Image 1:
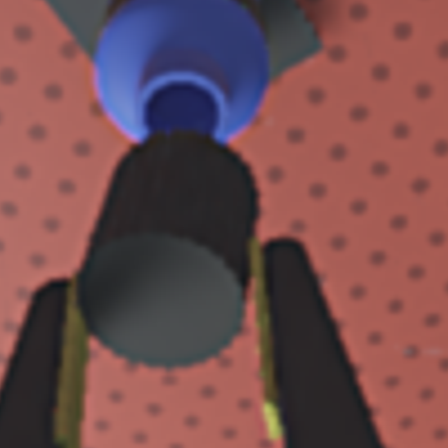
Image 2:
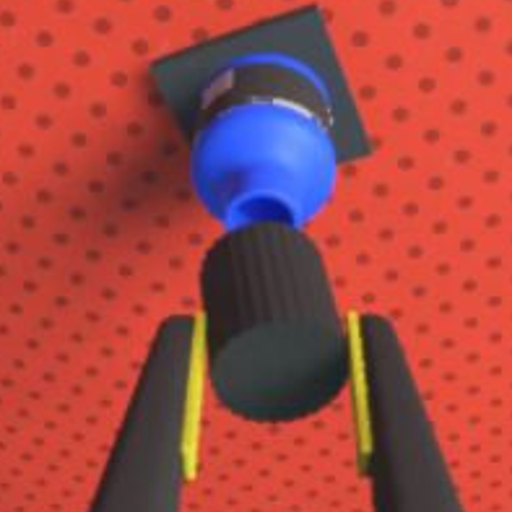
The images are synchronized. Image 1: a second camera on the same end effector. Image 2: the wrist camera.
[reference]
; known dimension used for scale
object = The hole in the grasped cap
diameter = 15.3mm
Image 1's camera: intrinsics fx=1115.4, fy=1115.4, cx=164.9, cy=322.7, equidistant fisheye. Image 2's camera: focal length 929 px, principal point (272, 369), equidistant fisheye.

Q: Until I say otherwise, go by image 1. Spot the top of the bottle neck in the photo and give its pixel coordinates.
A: (181, 115)
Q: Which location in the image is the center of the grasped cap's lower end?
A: (185, 195)
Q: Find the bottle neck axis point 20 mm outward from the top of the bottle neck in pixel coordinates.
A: (180, 180)
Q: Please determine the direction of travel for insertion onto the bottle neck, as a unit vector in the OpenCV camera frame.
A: [0.02, -0.58, 0.81]
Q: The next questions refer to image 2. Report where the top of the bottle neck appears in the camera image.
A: (262, 222)
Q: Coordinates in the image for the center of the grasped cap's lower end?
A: (261, 273)
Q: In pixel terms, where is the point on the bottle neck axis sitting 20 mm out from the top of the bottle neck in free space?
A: (260, 295)
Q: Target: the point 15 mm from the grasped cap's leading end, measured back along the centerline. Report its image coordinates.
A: (273, 333)
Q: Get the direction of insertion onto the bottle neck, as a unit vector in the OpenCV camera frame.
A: [0.00, -0.71, 0.71]
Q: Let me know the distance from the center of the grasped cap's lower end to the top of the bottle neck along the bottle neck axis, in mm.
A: 18.2 mm
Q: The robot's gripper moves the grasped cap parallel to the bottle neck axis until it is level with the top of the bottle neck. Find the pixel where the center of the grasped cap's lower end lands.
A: (262, 207)
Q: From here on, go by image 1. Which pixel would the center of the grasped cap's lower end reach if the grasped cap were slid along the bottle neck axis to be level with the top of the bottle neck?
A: (185, 135)
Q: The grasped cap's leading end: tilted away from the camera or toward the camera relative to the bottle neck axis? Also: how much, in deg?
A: Toward, 3.7 degrees
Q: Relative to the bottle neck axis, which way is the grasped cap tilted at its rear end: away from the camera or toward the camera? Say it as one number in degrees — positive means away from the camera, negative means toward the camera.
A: +3.7
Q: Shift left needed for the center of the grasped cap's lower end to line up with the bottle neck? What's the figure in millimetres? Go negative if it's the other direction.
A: +0.7
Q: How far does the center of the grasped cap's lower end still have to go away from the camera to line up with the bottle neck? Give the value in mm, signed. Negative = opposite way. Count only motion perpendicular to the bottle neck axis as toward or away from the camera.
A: -3.2
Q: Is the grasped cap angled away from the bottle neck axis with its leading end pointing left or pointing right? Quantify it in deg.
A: Right, 6.8 degrees
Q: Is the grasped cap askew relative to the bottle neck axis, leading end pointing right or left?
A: Right
